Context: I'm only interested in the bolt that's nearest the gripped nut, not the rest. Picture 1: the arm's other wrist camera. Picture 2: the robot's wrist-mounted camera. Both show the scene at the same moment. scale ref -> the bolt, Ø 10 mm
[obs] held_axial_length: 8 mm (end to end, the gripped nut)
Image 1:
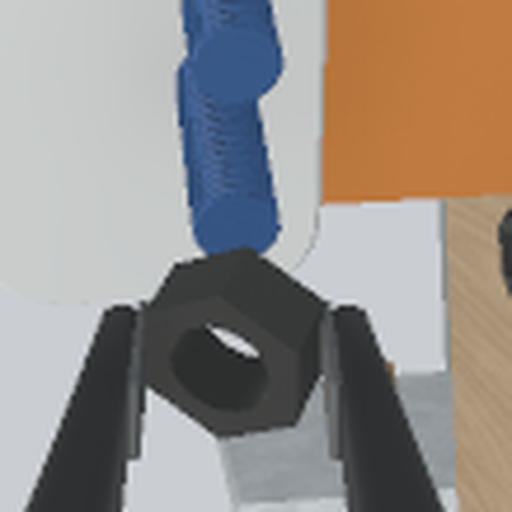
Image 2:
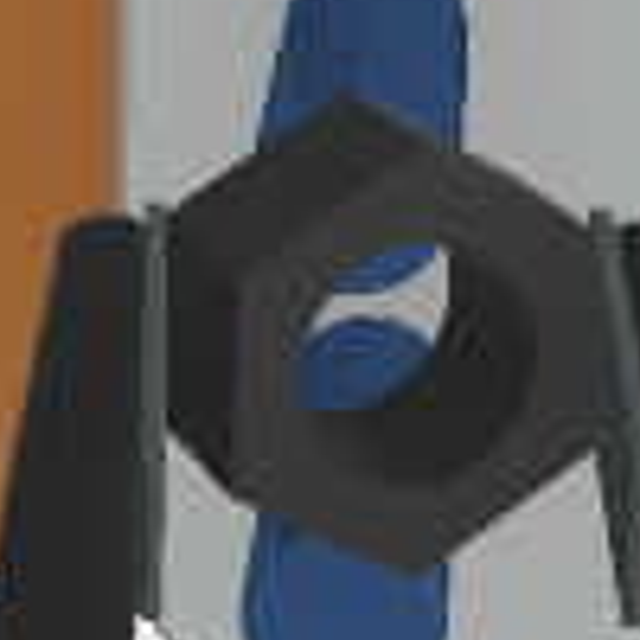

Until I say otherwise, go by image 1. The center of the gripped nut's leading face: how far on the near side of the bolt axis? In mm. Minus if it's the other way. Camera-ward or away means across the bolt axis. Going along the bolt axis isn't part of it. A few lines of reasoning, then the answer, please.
Image 1: leading end at (249, 315), bolt at (236, 229)
Image 2: leading end at (337, 296), bolt at (351, 197)
Let g be the gap along the axis, d the offset away from image 1's camera, and s the offset to the right in image 1
s ≈ 0.0 mm
In image 1 it looks 8.8 mm out along the axis: 0.63 g + 0.78 d = 8.8
In image 2 it looks 4.2 mm out along the axis: 0.31 g - 0.92 d + 0.23 s = 4.2
Solving: g = 13.8 mm, d = 0.1 mm
So: -0.1

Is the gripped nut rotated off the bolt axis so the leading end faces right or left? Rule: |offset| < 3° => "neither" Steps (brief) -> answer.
Leading end at (249, 315)
10 mm back along its center line: (213, 380)
If it were straight, that would be at (260, 385)
The difference has a component of 45.1 px left
At about 10.37 px/mm, that's 45.1 / 10.37 = 4.3 mm
Its tail end leans asin(4.3 / 10) = 25° that way, so its leading end points right
So: right

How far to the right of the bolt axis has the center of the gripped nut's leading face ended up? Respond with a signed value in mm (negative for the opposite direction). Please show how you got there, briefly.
Leading end at (249, 315), bolt at (236, 229)
Gap along the axis ≈ 13.9 mm
Pushed straight on, it lands at (236, 230)
Its miss has a component of 0.4 px left
Scale that way ≈ 9.19 px/mm
Offset = 0.4 / 9.19 = 0.0 mm
So: 0.0
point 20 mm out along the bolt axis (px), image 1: (256, 357)
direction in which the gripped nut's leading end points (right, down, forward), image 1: [0.35, -0.47, 0.81]
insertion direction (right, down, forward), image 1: [-0.09, -0.51, 0.86]
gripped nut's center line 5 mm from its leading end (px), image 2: (385, 336)
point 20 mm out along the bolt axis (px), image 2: (328, 348)
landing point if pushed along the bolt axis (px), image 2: (352, 196)

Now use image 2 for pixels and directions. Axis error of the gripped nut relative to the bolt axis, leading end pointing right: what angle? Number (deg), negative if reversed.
-26

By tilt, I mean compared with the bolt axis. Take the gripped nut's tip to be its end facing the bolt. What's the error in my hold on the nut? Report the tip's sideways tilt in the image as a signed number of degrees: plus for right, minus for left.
-26°
